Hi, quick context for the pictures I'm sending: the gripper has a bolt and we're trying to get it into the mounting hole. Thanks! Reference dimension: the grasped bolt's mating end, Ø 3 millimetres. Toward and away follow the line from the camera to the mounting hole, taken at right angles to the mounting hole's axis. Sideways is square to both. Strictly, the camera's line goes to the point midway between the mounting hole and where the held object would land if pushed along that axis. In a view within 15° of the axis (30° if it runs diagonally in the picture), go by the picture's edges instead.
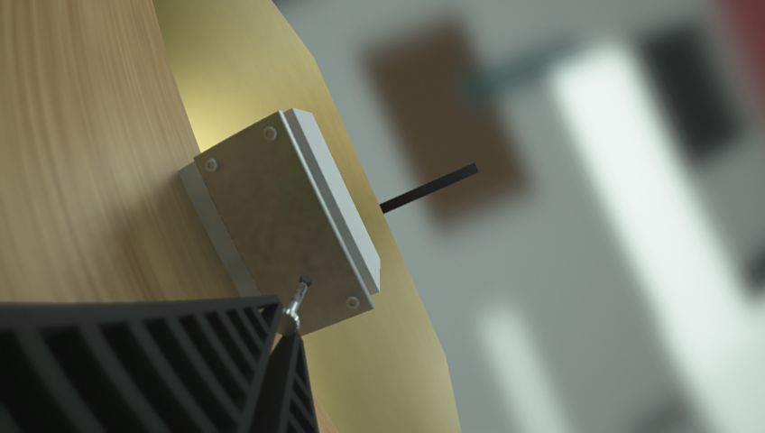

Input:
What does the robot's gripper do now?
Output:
It's lined up and straight, so guide it straight in.
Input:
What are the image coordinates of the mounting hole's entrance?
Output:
(305, 281)
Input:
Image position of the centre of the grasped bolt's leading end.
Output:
(302, 286)
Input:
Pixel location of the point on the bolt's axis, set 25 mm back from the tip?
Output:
(284, 322)
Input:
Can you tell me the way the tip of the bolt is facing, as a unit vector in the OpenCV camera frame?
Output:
[0.00, -0.21, 0.98]
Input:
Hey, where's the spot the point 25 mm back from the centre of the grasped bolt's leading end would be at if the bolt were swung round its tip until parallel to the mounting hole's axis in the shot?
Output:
(285, 322)
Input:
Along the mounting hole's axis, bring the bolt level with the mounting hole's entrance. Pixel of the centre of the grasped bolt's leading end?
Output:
(305, 281)
